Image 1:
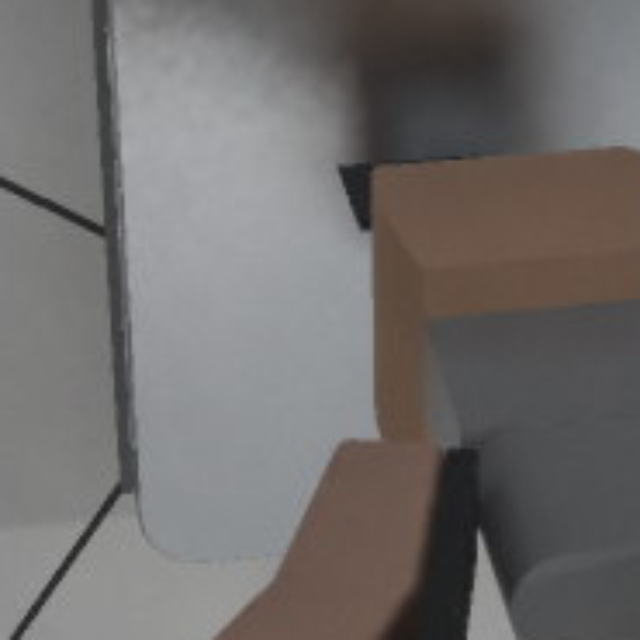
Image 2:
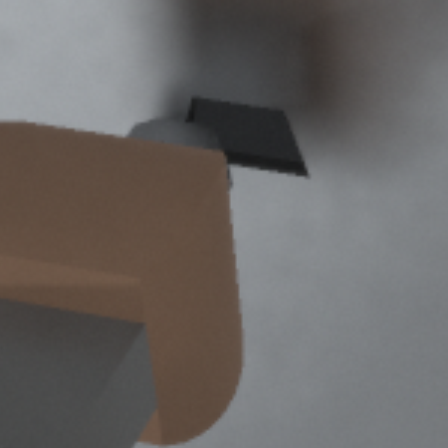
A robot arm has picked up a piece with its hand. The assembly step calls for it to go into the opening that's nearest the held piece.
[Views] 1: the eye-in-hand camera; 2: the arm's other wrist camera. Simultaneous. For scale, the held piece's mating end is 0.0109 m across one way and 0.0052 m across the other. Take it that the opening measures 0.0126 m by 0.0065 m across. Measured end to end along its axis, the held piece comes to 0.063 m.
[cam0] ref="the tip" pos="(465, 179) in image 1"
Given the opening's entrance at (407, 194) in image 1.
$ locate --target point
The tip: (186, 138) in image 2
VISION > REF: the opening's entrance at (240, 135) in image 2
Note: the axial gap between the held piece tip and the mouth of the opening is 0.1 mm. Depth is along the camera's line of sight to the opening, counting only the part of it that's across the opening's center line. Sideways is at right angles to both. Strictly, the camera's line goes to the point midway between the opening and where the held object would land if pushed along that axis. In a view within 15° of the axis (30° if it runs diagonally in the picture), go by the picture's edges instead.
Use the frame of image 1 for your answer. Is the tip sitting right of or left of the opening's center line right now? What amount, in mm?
Right, 5 mm
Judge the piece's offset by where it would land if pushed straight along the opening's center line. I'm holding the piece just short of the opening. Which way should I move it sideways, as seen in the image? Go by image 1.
Left.
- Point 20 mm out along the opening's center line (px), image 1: (447, 301)
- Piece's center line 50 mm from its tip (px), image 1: (595, 488)
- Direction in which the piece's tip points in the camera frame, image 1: [-0.21, -0.39, 0.90]
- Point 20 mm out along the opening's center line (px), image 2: (158, 261)
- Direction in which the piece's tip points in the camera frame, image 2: [0.28, -0.62, 0.74]
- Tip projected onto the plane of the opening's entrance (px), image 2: (187, 137)
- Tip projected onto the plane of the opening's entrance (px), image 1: (464, 178)
